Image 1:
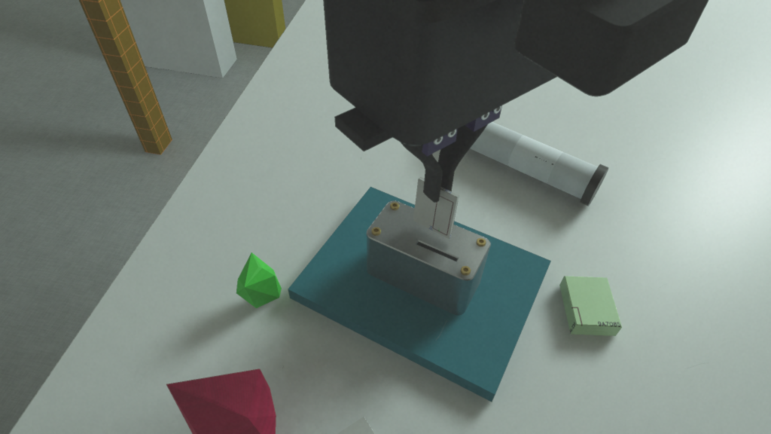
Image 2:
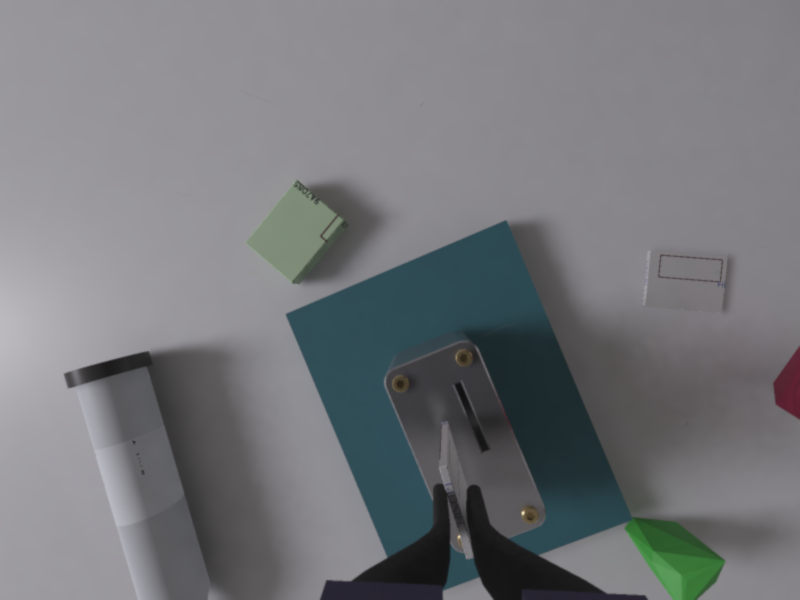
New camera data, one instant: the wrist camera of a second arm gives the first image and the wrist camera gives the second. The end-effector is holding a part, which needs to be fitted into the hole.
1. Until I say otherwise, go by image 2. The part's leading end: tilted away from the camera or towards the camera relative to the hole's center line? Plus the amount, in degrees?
1 degree towards
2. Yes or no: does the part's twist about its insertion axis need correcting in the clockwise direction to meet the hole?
No
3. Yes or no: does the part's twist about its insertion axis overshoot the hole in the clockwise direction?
Yes
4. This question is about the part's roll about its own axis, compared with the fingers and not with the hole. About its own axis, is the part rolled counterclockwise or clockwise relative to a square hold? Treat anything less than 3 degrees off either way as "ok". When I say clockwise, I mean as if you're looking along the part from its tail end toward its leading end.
Counterclockwise
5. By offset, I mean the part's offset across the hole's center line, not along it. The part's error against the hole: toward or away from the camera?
Away
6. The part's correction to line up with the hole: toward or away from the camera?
Toward
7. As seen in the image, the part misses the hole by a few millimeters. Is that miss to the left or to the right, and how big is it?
To the left, 8.7 mm
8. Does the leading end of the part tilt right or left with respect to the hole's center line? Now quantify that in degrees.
4 degrees right
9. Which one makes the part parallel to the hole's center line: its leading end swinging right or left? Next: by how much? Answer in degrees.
4 degrees left
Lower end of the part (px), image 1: (431, 228)
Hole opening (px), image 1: (437, 250)
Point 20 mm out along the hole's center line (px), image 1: (440, 227)
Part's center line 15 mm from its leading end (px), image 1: (434, 209)
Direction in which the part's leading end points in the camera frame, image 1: [-0.05, 0.70, 0.71]
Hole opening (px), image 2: (471, 417)
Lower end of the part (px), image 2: (455, 456)
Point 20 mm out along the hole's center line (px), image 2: (480, 439)
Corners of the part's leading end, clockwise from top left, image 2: (441, 422), (447, 420), (468, 491), (462, 492)
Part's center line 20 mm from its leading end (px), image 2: (456, 488)
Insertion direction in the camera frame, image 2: [0.06, -0.02, 1.00]
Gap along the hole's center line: 0.0039 m
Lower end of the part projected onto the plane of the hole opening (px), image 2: (454, 452)
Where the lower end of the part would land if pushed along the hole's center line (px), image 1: (431, 233)
